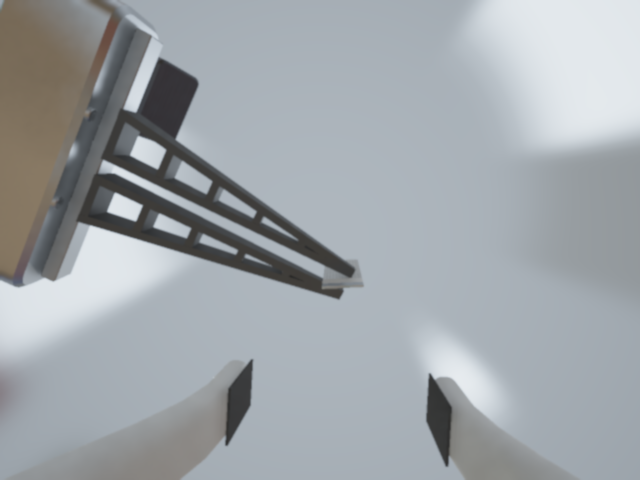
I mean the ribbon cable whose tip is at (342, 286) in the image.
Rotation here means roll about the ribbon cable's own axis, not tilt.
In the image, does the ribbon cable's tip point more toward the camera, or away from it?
Toward
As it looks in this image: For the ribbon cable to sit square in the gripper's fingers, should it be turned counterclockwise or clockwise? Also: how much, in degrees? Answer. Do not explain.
30° clockwise
